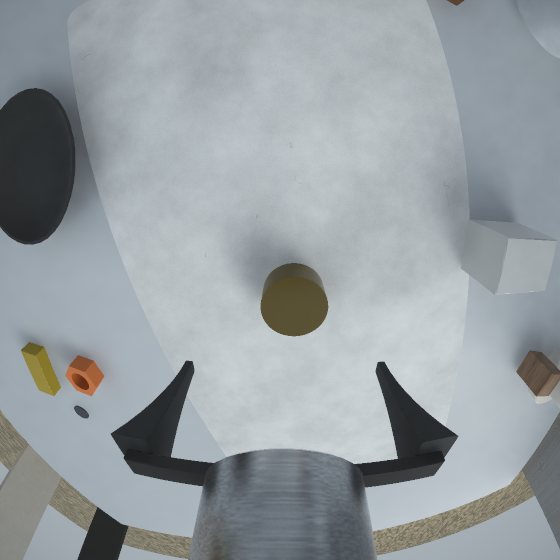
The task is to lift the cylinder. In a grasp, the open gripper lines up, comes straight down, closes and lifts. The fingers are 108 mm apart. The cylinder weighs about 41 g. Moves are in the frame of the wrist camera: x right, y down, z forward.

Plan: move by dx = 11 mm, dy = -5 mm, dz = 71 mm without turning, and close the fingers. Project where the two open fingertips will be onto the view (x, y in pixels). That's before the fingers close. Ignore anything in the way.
(230, 336) and (361, 336)

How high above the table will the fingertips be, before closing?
7 mm

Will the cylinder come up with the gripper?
No.

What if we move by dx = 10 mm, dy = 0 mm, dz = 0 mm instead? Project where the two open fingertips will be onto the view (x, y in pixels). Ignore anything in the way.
(209, 366) and (391, 365)

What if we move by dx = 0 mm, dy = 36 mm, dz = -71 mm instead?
(156, 488) and (417, 489)
